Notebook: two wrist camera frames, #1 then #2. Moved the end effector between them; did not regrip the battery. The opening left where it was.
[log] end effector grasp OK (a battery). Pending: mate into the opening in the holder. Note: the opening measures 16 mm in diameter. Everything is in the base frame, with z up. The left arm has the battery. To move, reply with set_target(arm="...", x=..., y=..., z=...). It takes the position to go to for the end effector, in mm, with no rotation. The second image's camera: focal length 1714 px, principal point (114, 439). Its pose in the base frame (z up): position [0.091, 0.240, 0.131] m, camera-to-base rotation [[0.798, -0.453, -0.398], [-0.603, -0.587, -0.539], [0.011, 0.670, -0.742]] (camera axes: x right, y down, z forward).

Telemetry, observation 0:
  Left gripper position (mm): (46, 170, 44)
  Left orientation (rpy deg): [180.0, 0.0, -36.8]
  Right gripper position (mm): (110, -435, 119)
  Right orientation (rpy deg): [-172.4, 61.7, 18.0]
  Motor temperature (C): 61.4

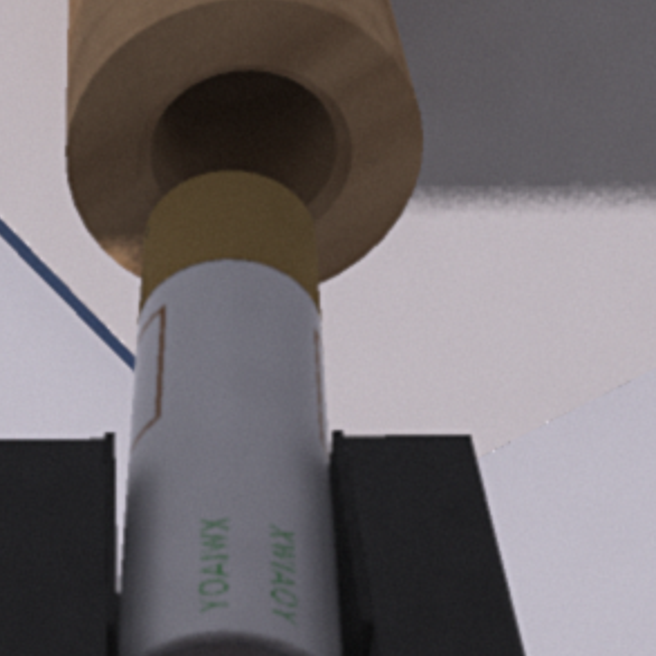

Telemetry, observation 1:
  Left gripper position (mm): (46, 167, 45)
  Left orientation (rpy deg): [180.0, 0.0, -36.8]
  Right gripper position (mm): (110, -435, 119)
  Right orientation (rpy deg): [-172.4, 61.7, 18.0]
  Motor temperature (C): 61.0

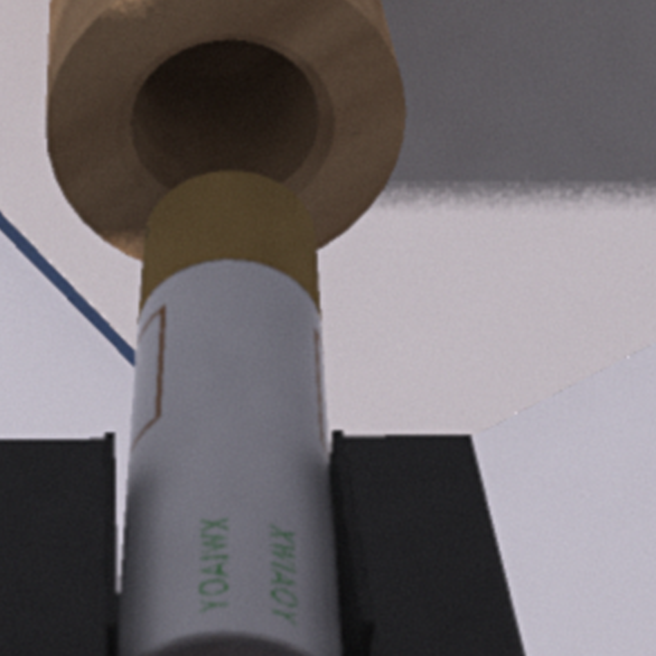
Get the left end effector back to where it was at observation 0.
set_target(arm="left", x=46, y=170, z=44)

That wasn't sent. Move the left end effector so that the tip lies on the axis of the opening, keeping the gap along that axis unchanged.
set_target(arm="left", x=49, y=172, z=45)

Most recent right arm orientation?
[-172.4, 61.7, 18.0]
